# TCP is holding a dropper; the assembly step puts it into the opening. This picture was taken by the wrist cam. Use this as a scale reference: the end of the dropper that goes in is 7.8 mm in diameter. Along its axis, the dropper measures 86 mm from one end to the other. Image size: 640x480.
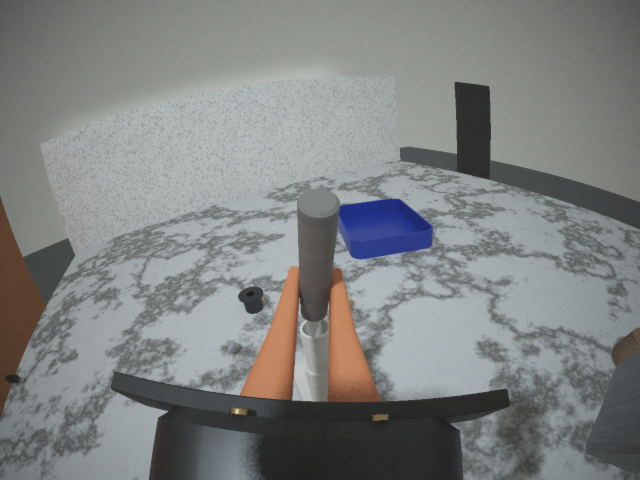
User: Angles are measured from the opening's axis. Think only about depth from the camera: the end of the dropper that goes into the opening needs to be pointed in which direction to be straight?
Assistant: Toward the camera

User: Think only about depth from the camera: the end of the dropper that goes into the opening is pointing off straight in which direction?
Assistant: Away from the camera

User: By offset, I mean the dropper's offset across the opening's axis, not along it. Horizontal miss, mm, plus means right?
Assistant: -2.1 mm

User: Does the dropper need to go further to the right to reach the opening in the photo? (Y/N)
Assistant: Y

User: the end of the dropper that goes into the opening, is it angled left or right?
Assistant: left

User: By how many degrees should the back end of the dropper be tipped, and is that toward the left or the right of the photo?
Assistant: 5°, toward the left.

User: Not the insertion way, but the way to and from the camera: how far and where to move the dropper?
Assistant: 9.0 mm farther from the camera

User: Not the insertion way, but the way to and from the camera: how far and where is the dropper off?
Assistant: 9.0 mm too close to the camera

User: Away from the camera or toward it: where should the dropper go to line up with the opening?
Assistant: Away from it
